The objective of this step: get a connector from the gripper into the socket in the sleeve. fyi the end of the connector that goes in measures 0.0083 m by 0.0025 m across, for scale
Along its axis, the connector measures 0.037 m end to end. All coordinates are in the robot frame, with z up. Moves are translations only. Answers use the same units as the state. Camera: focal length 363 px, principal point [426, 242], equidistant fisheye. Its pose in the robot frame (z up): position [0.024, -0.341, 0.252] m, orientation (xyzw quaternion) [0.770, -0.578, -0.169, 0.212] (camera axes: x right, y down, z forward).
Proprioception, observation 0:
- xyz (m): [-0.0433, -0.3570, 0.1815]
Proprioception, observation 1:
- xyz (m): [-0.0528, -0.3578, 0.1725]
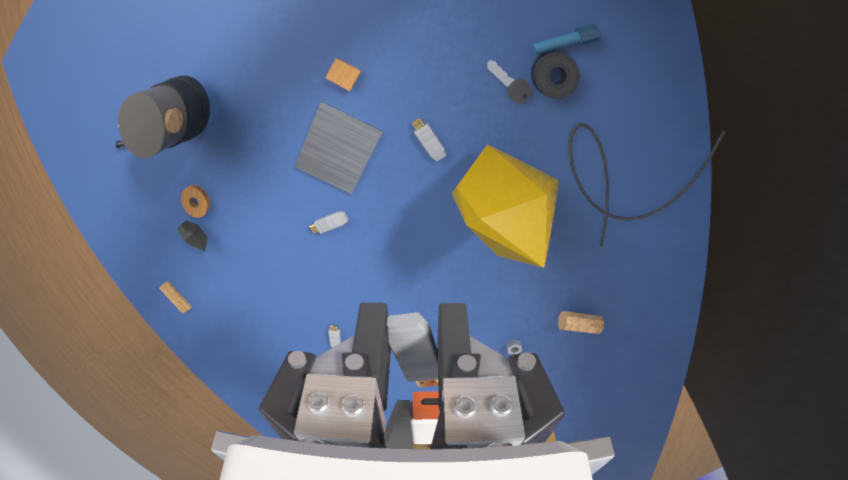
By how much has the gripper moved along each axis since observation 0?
[-0.0095, -0.0008, -0.0090]
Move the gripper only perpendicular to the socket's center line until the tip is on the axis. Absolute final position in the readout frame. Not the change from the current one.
[-0.0521, -0.3588, 0.1693]
